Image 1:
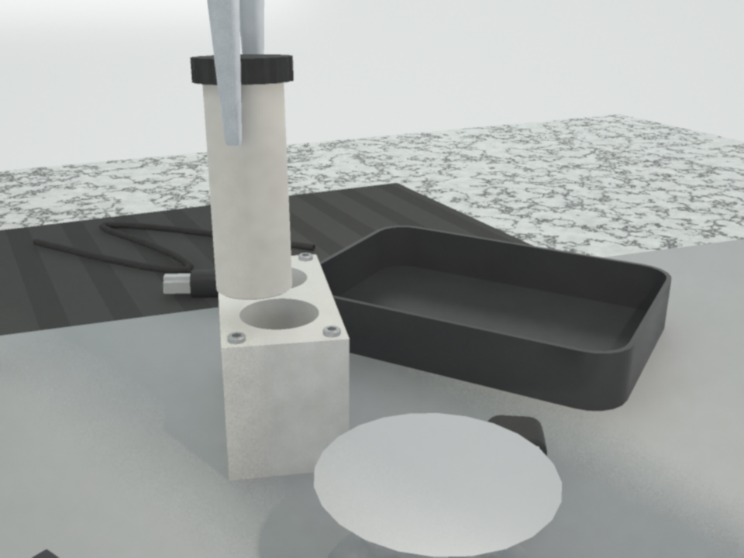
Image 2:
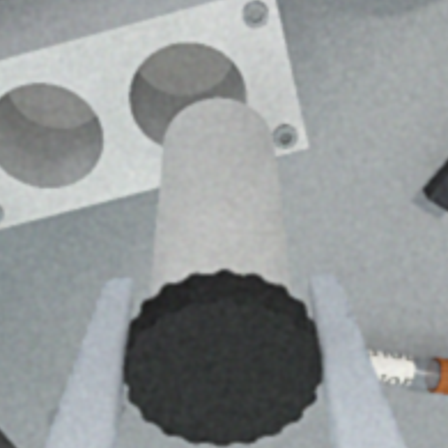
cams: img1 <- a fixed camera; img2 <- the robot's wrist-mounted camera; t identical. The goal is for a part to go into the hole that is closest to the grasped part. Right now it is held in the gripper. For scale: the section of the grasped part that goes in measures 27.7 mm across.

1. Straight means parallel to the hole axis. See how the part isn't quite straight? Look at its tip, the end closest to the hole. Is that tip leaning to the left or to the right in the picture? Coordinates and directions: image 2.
Right
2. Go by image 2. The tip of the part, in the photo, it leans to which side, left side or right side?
right
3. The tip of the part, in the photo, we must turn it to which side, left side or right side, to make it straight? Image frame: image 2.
left
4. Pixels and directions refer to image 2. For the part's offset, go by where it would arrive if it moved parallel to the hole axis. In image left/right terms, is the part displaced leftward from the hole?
No
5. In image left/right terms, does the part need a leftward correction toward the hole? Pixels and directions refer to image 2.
Yes
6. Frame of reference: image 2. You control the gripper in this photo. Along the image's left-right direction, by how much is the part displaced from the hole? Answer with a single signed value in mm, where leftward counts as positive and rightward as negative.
-6 mm
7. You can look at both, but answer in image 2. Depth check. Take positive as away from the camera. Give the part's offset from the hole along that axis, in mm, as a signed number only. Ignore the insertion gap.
+8
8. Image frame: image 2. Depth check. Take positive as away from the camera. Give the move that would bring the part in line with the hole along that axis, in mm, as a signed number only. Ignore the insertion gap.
-8
